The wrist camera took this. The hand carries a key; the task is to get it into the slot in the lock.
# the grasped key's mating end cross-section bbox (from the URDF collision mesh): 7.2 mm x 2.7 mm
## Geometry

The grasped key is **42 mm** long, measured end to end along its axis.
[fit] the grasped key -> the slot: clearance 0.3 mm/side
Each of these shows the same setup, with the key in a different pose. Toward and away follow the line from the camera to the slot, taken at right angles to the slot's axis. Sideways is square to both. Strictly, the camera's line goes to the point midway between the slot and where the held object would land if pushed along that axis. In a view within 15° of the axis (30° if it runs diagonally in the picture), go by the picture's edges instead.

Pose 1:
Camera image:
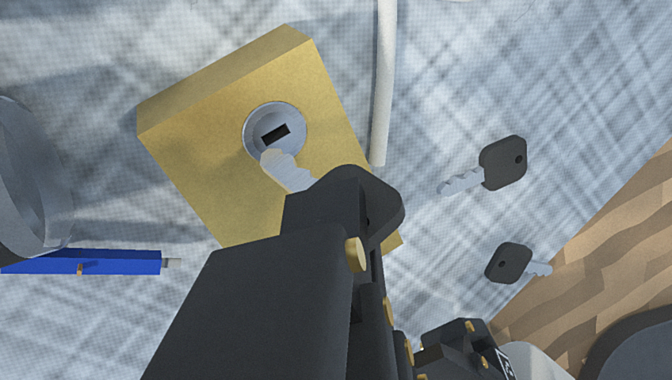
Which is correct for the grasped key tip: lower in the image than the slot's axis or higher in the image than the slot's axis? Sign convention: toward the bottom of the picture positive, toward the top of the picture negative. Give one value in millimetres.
1

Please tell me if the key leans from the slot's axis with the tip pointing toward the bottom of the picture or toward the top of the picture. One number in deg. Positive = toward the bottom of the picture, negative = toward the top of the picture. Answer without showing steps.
-5

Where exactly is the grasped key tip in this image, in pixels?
(266,154)

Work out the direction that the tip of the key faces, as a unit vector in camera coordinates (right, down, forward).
[-0.60, -0.44, 0.66]

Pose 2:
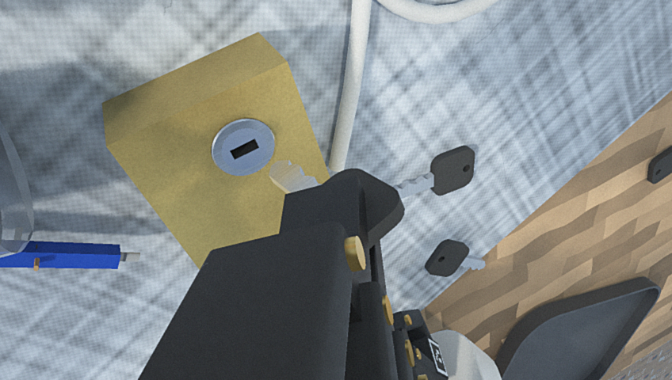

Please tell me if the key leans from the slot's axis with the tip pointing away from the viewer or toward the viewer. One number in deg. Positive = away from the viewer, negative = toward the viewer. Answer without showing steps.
6

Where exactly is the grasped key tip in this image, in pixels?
(276,167)

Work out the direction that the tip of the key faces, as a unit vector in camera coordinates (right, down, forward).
[-0.54, -0.36, 0.76]

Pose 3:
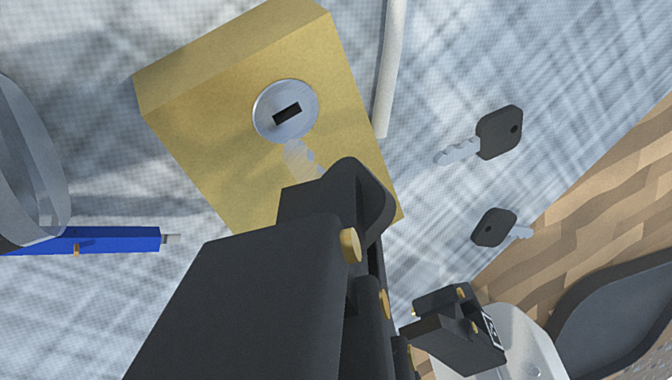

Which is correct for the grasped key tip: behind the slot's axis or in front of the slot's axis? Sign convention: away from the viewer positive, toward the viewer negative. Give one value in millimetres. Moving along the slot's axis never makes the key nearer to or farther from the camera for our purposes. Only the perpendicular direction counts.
5

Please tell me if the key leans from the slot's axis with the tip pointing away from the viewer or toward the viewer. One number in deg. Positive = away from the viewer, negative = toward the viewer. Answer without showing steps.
1

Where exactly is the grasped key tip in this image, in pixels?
(290,144)

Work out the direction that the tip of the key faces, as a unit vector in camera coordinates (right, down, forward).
[-0.39, -0.53, 0.75]

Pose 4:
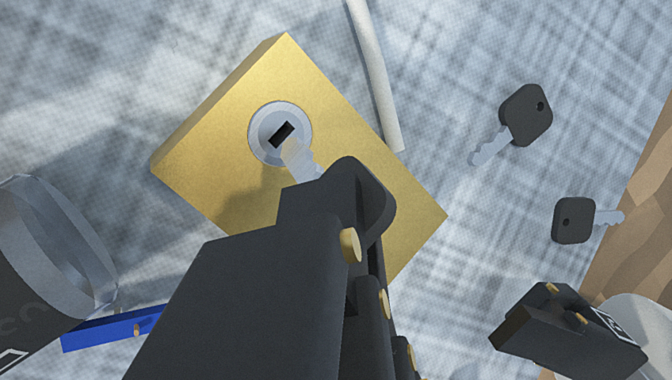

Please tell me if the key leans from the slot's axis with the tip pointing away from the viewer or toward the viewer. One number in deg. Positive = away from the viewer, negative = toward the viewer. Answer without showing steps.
-13

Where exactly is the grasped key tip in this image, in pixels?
(289,143)

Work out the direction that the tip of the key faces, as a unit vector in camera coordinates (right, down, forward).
[-0.41, -0.54, 0.74]

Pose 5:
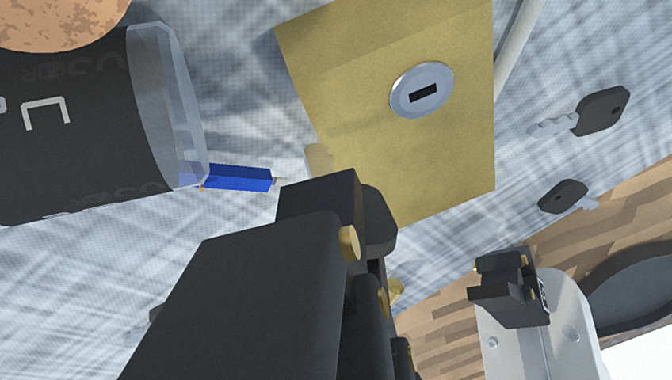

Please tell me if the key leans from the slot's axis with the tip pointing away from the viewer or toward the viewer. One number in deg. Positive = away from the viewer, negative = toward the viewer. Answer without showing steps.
15

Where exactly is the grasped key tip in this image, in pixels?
(315,147)

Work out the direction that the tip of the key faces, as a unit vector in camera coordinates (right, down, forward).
[-0.20, -0.56, 0.80]

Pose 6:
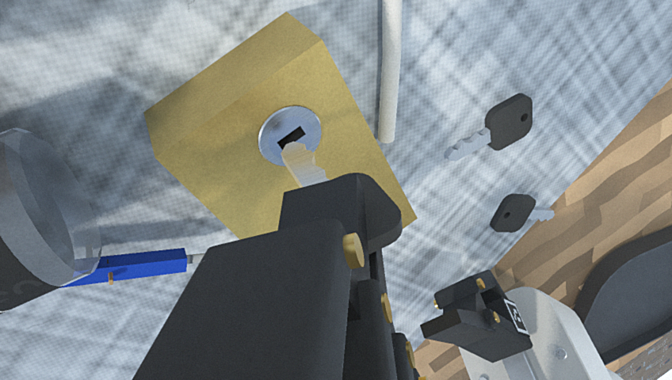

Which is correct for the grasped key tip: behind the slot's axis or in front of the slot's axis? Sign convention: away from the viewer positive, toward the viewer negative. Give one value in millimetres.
-2

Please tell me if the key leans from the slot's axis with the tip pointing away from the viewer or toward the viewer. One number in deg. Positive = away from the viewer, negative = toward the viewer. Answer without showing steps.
0

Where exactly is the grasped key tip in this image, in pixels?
(291,147)

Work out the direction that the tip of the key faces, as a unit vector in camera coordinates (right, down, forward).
[-0.41, -0.54, 0.74]

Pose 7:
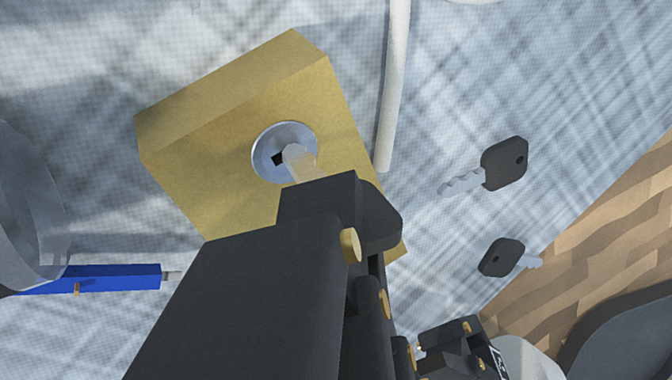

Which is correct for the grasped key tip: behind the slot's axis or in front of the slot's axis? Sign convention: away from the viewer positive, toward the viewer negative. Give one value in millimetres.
-1

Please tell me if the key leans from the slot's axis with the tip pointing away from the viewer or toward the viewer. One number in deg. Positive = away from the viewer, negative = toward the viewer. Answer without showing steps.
-3

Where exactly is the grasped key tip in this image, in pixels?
(291,148)

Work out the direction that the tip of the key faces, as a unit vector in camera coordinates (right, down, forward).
[-0.41, -0.54, 0.74]

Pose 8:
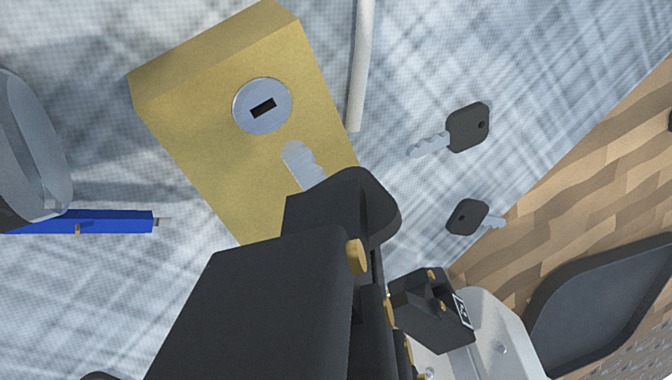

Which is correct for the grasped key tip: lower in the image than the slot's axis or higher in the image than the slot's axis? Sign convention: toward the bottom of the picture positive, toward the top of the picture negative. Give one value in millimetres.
0

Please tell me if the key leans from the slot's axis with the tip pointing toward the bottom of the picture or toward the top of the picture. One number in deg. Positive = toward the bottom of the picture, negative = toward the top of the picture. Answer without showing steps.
0

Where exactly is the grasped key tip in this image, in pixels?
(290,145)

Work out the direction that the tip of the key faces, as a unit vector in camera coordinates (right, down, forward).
[-0.41, -0.54, 0.74]
